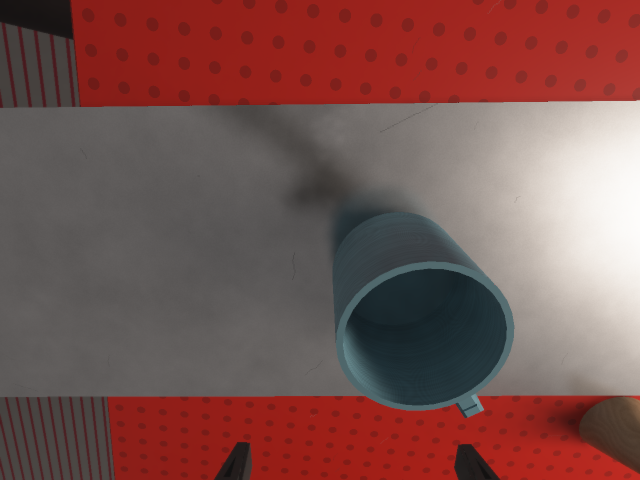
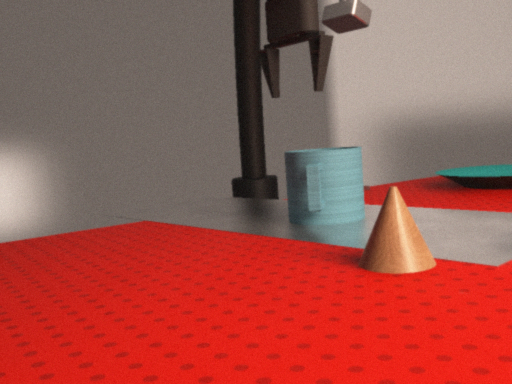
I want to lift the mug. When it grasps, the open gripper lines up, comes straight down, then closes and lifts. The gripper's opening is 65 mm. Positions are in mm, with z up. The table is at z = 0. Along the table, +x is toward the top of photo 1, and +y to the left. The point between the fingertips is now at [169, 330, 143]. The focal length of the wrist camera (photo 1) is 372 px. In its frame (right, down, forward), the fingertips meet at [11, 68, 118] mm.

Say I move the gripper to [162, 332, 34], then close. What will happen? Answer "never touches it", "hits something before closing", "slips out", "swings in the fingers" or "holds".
holds

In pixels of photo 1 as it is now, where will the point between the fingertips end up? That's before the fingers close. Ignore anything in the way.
[334, 301]

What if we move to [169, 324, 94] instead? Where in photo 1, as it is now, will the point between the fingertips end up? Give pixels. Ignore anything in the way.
[358, 356]

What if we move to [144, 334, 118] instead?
[336, 444]

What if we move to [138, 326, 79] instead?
[349, 388]

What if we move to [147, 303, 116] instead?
[412, 435]

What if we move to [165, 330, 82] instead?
[343, 347]
